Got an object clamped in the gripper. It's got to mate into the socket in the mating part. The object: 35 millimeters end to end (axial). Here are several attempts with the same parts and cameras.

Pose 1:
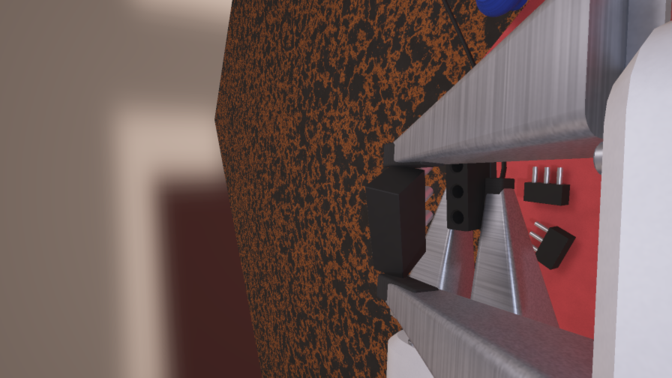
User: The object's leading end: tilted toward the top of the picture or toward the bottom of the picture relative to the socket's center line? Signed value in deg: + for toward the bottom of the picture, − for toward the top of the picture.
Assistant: -25
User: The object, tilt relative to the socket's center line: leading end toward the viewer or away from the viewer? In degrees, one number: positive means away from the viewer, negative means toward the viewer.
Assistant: +11
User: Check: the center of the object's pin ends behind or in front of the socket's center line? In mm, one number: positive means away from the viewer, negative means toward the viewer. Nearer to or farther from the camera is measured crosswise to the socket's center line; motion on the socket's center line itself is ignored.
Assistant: -3
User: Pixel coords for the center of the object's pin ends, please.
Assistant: (428, 190)

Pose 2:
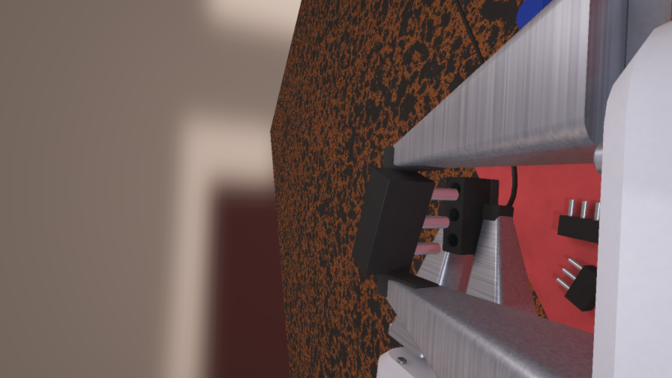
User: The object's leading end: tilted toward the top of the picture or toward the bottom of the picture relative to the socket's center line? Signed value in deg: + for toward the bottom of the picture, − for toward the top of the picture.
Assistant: 0
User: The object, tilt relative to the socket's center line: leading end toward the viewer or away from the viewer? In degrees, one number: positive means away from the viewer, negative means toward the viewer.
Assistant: -2
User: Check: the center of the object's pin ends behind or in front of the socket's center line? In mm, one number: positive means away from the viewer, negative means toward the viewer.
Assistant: -16
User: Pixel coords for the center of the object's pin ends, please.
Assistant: (445, 222)

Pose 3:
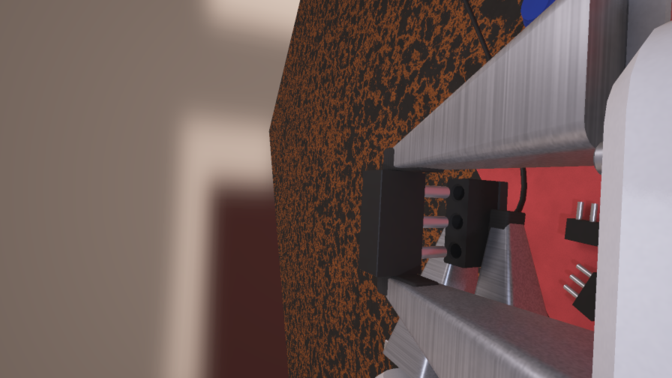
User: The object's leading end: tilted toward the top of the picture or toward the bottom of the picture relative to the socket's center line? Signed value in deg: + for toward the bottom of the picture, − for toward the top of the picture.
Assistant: 0
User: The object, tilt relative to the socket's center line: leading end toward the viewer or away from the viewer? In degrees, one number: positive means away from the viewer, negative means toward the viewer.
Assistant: 0
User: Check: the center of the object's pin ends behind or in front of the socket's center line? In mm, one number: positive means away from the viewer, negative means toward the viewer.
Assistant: 0
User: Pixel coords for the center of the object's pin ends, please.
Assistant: (444, 222)
